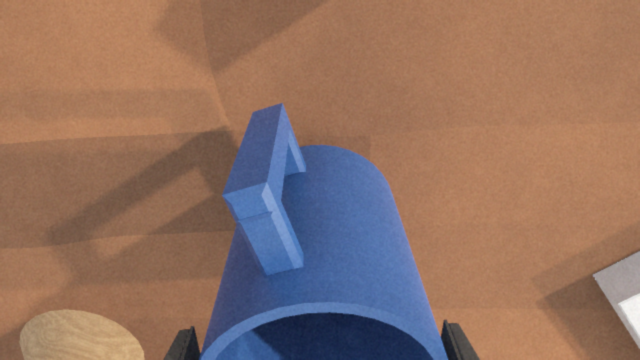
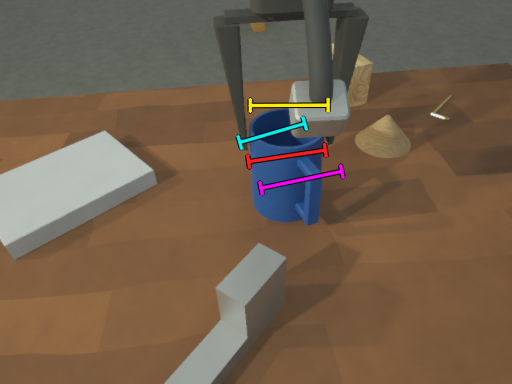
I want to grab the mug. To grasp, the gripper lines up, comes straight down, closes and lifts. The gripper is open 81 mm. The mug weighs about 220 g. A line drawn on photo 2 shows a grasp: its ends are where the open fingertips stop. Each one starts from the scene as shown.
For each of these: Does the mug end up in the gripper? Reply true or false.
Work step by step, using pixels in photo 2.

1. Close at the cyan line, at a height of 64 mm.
Open fingertips: [239, 142] and [304, 123]
Way in: clear.
The fingers overlap it by 32 mm from their tips.
They meet a corner or a slope.
That's too steep for friction to hold.
Answer: false

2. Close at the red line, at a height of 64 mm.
Open fingertips: [248, 161] and [325, 150]
Way in: clear.
The fingers overlap it by 31 mm from their tips.
Width at the pads: 74 mm
Once gripped, the pads press on it head-on.
Weight: about 220 g
Center of mass: [288, 173], 3 mm horizontally from the middle of where it's gripped
The pads can hold that.
Answer: true

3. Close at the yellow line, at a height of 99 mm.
Open fingertips: [250, 105] and [328, 105]
Way in: clear.
Between the pads: nothing. They close 4 mm short of it.
Answer: false
